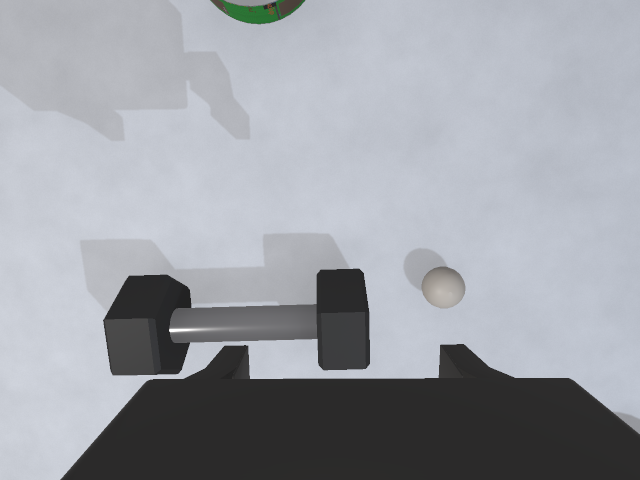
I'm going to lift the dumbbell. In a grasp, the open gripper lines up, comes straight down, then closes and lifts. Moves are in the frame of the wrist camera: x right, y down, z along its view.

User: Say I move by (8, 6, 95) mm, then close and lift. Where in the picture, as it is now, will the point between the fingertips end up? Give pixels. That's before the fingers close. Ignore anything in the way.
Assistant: (346, 320)

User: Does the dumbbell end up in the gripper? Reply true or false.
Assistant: false

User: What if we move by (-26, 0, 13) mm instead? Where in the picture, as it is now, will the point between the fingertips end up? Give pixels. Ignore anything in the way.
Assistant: (276, 351)

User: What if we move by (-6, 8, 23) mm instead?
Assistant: (325, 362)

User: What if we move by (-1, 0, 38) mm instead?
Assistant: (337, 335)

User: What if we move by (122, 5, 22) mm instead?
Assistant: (628, 356)
